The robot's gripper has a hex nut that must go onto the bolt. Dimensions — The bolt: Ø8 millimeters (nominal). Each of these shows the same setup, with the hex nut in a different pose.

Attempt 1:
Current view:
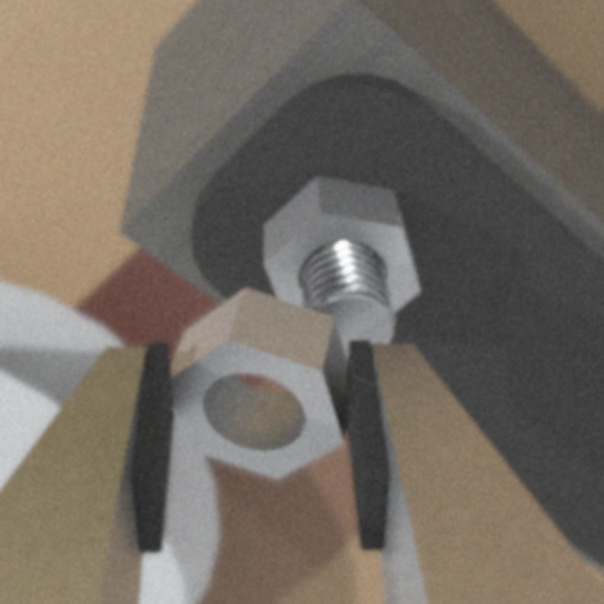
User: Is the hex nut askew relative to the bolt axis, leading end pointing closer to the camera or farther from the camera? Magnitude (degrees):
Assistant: Closer, 0.3 deg
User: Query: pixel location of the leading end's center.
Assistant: [270, 356]
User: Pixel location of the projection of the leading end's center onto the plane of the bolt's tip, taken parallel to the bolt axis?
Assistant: [269, 334]

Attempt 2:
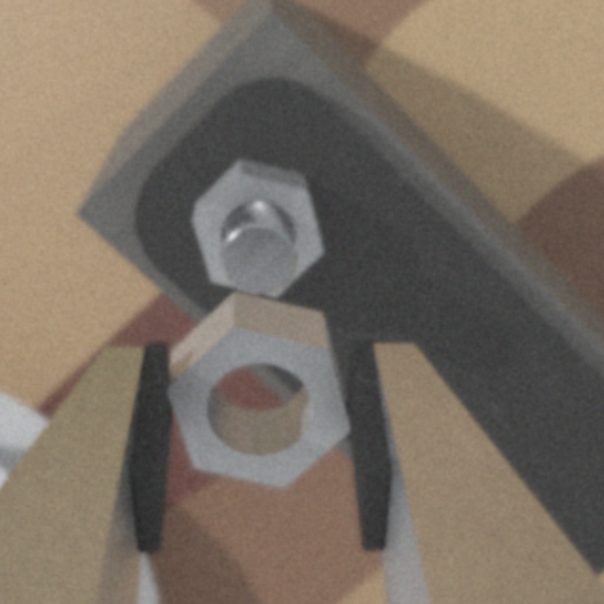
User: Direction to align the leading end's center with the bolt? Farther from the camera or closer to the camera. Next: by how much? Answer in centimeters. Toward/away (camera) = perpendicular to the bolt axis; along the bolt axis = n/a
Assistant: Closer, 0.21 cm
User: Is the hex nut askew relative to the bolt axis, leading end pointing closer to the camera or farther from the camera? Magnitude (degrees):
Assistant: Closer, 2.8 deg
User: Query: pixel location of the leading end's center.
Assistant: [258, 368]
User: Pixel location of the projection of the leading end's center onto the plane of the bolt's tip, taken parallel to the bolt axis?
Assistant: [257, 279]

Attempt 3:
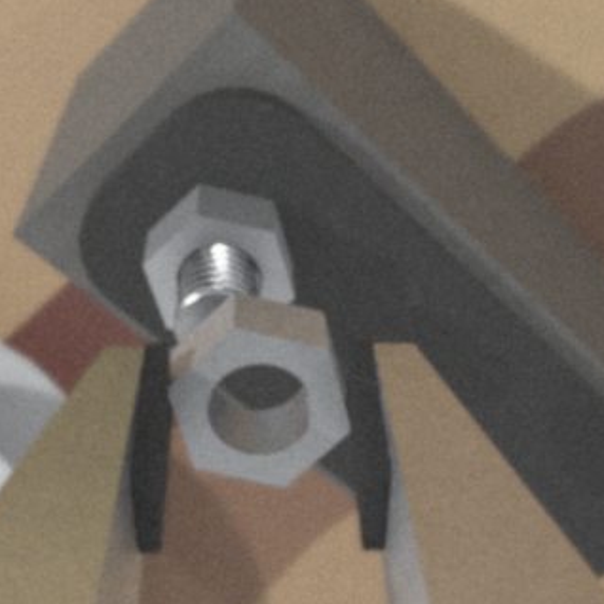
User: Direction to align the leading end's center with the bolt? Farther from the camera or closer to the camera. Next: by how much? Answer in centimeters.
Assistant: 0.00 cm
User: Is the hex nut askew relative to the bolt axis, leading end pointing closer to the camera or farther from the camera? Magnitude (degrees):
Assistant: Farther, 7.4 deg
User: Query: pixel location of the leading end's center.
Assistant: [259, 367]
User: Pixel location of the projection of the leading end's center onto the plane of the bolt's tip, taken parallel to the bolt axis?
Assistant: [258, 329]

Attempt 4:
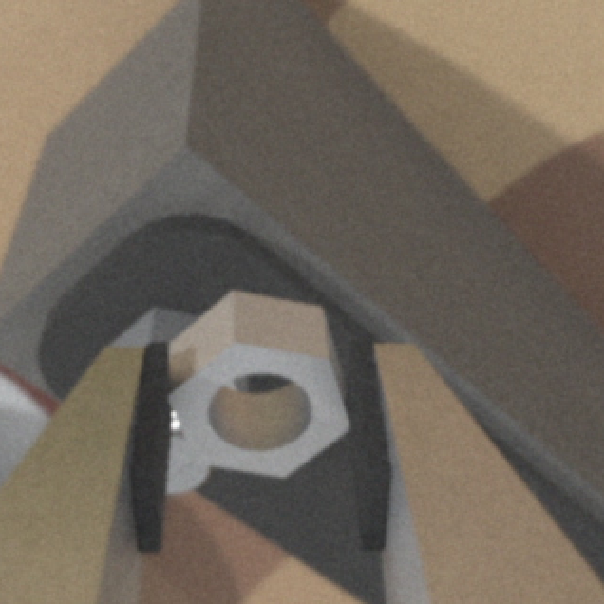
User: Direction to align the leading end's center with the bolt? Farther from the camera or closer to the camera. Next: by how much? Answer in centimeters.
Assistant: Farther, 1.35 cm
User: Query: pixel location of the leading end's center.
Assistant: [257, 357]
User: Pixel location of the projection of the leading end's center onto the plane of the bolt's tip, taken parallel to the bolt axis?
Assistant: [257, 354]

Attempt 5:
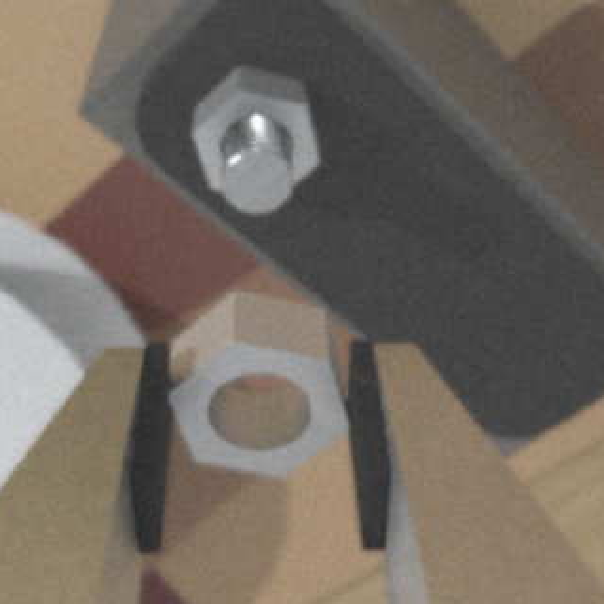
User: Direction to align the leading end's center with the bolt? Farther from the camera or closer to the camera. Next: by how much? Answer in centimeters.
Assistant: 0.00 cm
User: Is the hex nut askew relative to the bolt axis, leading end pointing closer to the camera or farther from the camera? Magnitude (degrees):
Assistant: 0.0 deg
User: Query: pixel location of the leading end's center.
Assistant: [259, 357]
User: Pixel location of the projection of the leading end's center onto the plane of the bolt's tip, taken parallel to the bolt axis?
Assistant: [257, 183]

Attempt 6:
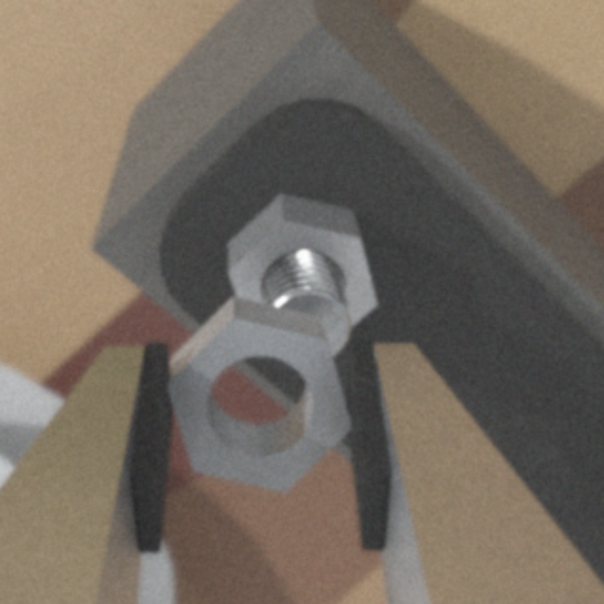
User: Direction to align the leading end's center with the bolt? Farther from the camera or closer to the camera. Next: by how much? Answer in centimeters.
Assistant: Closer, 0.04 cm
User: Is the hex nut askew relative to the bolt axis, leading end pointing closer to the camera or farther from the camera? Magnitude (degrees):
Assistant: Farther, 13.7 deg
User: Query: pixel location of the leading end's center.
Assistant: [257, 377]
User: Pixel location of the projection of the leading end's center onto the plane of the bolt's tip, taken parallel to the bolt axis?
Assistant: [256, 337]

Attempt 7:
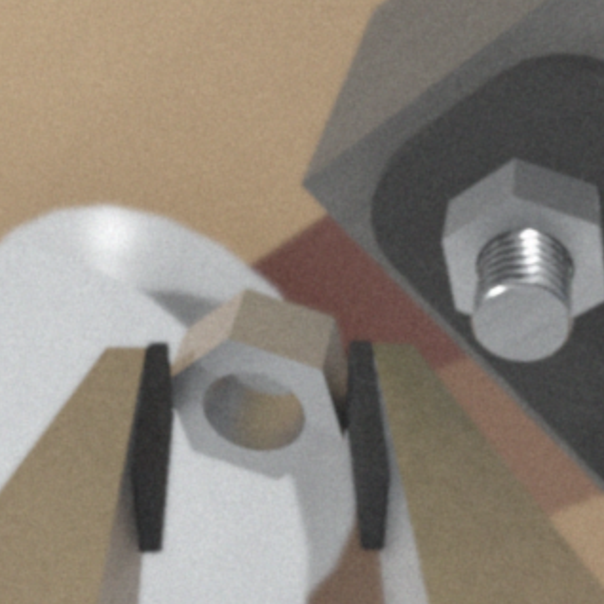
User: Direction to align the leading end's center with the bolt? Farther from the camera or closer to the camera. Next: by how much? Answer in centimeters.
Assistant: Closer, 0.62 cm
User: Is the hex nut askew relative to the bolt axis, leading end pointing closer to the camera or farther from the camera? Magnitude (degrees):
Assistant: Farther, 0.2 deg
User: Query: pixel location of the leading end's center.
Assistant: [270, 357]
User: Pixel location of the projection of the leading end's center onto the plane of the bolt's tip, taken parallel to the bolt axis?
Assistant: [279, 331]

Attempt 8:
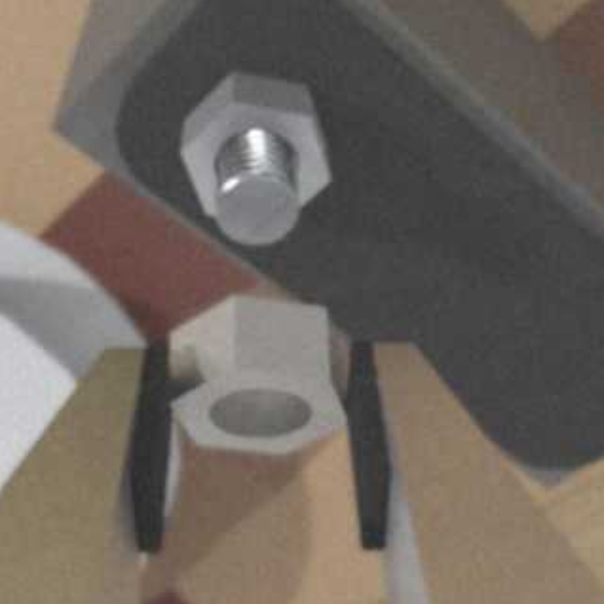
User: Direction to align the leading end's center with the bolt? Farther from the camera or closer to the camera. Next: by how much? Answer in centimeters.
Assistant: Closer, 0.43 cm
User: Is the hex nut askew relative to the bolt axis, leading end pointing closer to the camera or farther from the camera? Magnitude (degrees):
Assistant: Closer, 17.4 deg
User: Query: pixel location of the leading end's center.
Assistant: [259, 341]
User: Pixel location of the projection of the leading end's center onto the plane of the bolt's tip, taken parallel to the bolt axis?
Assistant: [258, 249]
